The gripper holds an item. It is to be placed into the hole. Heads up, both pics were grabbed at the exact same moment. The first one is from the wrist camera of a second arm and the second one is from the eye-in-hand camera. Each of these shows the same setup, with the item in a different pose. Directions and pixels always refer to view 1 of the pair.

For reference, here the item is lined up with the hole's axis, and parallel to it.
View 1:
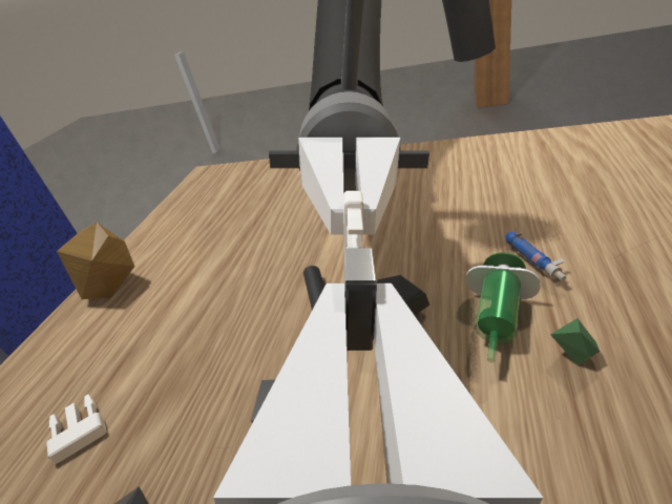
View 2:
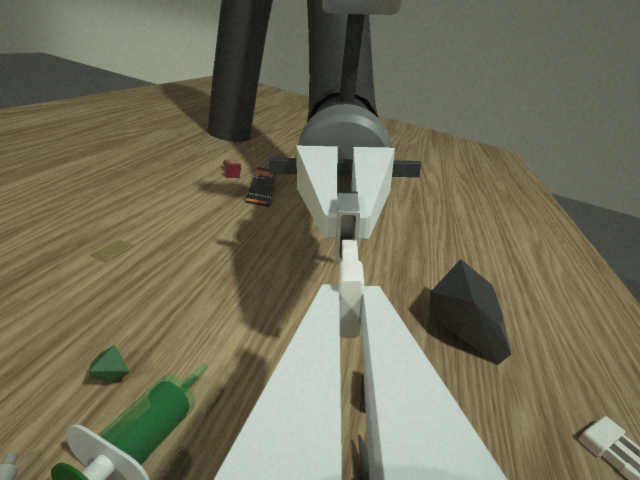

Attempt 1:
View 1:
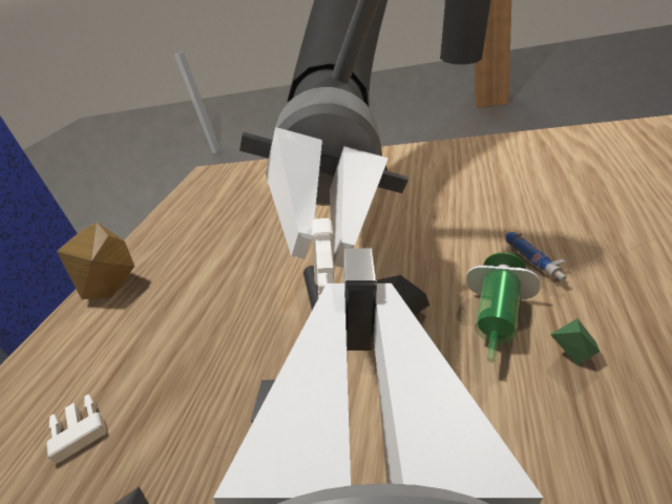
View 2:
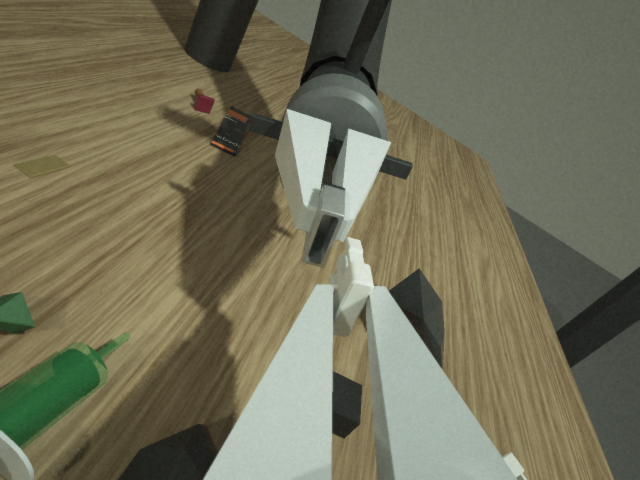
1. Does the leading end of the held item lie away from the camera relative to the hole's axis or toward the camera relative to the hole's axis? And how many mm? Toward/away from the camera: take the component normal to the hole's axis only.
Away, 6.3 mm

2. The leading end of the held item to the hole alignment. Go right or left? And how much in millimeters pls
Right, 13.7 mm

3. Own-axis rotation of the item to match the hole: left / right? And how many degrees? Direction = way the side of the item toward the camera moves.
Right, 0.9 degrees

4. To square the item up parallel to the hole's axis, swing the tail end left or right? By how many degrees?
Right, 4.0 degrees
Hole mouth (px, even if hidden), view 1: [357, 280]
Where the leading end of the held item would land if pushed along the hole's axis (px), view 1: [326, 292]
